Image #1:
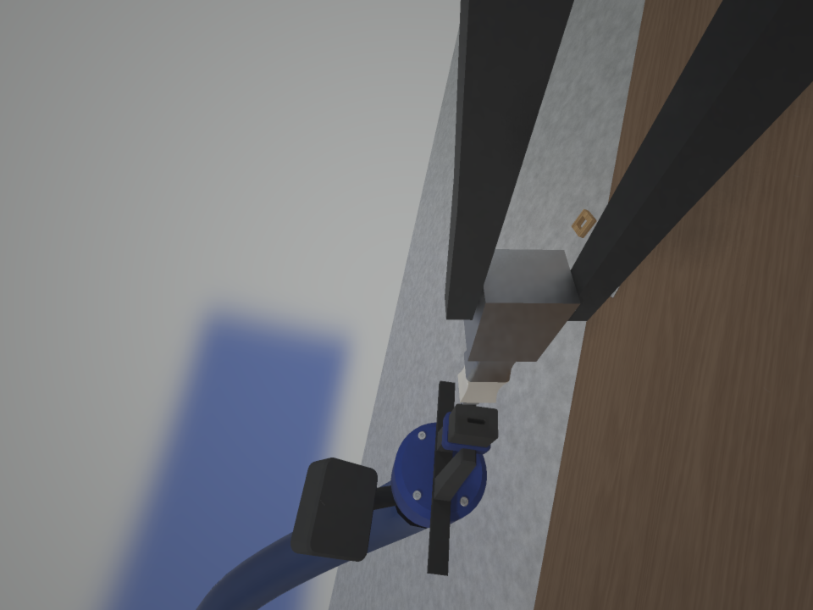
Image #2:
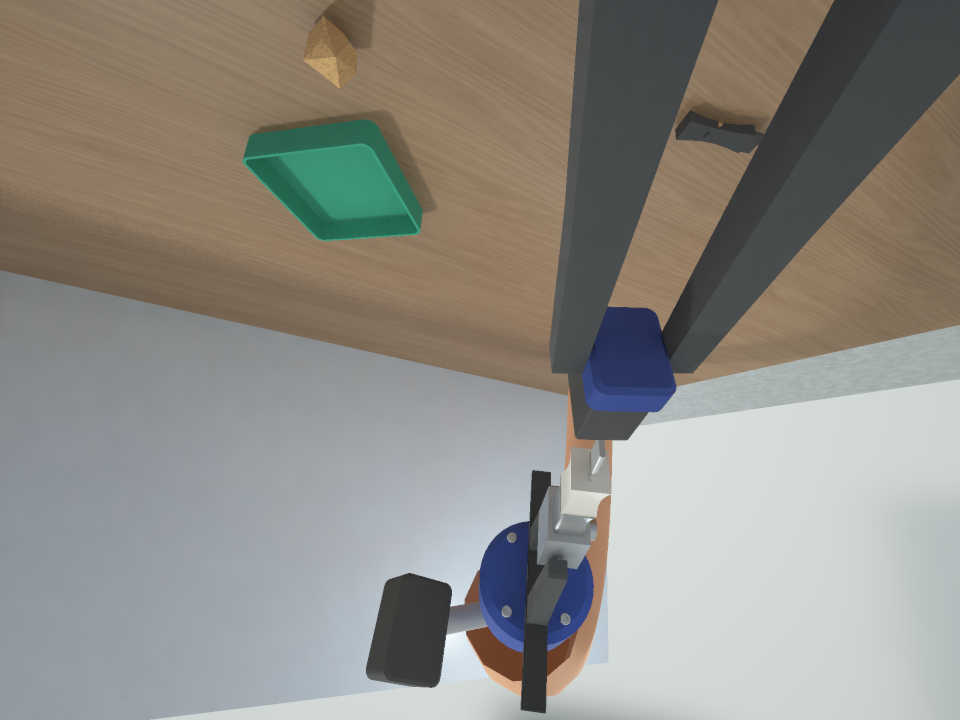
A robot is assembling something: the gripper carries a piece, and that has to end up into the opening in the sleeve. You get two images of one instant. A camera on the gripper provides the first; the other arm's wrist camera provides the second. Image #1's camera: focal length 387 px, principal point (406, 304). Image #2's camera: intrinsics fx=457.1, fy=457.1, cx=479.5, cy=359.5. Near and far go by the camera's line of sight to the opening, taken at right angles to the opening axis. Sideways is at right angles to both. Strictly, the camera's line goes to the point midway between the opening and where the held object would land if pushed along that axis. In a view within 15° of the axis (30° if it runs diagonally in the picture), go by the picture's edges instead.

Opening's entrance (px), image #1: (476, 420)
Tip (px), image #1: (470, 402)
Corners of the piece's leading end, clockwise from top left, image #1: (461, 400), (478, 401), (479, 404), (461, 404)
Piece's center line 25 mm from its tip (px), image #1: (481, 376)
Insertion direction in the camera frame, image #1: [-0.08, 0.53, 0.85]
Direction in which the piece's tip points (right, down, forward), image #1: [-0.02, 0.56, 0.83]
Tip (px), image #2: (601, 445)
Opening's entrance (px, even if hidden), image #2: (597, 404)
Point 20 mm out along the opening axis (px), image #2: (578, 439)
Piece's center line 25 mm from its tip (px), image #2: (583, 484)
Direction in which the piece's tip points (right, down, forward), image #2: [0.01, -0.61, -0.79]
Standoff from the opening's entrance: 11.1 mm
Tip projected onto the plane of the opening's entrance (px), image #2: (614, 425)
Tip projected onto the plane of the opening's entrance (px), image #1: (464, 411)
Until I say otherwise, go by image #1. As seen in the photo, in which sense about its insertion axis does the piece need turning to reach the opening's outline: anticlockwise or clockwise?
clockwise
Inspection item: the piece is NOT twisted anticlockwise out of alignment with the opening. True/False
False
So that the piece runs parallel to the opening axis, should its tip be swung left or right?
Left
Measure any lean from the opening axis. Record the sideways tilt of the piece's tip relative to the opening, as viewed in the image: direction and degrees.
Right, 4°
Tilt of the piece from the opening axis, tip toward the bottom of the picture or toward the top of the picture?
Down
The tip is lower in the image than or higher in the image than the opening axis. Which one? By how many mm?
3.8 mm higher
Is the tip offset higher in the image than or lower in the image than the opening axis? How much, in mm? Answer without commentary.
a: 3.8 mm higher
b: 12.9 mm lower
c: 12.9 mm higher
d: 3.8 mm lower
a
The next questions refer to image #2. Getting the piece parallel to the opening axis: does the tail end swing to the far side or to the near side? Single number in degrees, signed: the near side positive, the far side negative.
-2
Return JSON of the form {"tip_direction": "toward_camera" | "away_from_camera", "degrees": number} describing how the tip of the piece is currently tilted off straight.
{"tip_direction": "away_from_camera", "degrees": 2}
